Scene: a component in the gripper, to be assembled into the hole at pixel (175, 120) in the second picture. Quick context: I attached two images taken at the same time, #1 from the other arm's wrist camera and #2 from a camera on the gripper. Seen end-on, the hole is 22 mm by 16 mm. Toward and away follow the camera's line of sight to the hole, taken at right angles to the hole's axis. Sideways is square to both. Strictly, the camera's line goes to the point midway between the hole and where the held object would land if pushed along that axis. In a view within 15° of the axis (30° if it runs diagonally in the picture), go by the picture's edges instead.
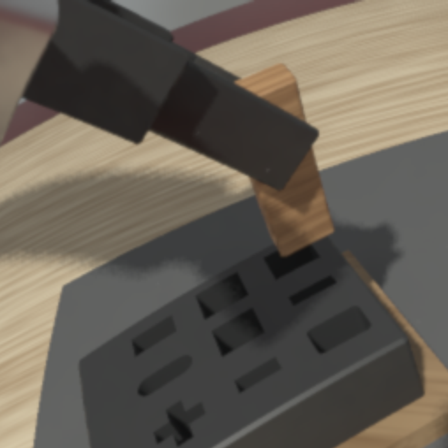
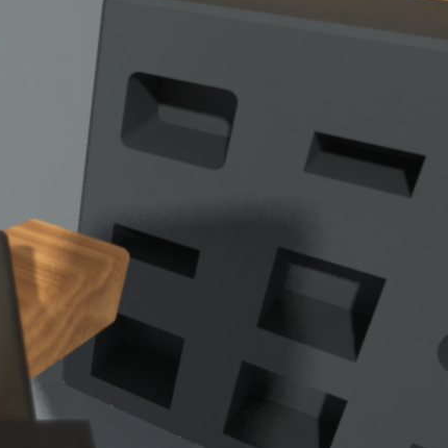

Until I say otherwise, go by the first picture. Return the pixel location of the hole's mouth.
[338, 329]

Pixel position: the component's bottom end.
[302, 233]

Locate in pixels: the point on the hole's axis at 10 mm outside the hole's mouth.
[330, 309]

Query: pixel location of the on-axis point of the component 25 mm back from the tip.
[285, 181]

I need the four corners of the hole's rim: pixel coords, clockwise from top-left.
[305, 331], [356, 304], [373, 326], [319, 355]

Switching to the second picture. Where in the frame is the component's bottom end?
[71, 269]

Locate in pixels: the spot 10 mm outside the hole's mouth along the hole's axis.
[153, 136]

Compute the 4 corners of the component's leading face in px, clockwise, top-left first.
[32, 219], [128, 251], [112, 321], [20, 285]

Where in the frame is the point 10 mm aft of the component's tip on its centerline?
[44, 283]

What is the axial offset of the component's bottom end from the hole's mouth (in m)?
0.032 m

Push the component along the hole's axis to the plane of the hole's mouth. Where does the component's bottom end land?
[147, 205]

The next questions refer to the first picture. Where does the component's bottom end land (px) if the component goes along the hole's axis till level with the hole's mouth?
[327, 298]

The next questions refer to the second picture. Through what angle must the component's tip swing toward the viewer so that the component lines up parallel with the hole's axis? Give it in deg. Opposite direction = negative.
+9

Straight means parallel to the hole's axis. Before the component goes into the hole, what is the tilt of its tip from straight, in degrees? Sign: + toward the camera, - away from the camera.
-9°

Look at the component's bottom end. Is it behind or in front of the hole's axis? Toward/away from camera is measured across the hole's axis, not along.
behind

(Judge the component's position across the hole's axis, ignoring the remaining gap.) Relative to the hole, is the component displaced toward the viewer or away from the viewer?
Away from the viewer

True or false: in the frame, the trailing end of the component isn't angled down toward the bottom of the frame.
True

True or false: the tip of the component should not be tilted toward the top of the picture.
False

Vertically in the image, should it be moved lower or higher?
Higher

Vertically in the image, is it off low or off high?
Low
